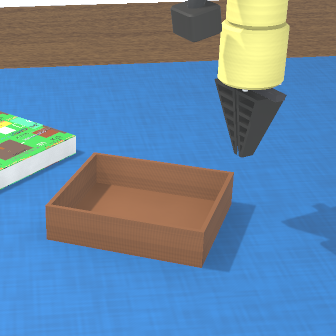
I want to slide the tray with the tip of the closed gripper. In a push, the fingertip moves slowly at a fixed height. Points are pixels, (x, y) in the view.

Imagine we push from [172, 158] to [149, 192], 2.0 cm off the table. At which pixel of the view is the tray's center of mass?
[142, 210]

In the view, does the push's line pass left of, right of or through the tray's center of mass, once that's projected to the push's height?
Through it

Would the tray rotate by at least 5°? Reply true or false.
false
